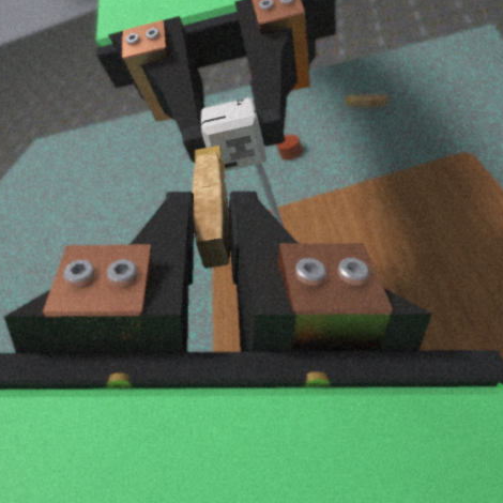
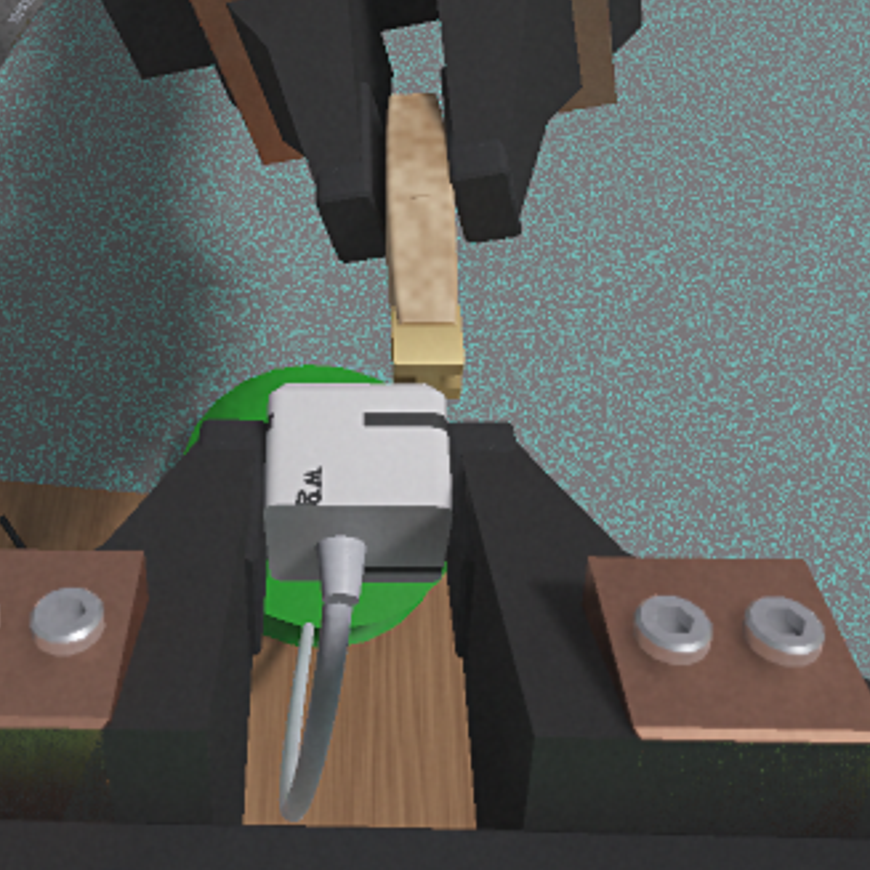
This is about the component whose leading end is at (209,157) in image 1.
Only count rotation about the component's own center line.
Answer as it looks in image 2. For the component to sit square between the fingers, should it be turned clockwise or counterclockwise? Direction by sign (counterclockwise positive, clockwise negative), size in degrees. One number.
12.8
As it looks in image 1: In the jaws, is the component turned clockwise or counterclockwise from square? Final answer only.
Counterclockwise
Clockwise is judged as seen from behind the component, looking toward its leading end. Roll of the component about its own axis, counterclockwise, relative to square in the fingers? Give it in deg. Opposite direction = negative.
12.8
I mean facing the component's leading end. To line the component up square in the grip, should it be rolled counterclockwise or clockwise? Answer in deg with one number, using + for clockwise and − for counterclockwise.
-12.8
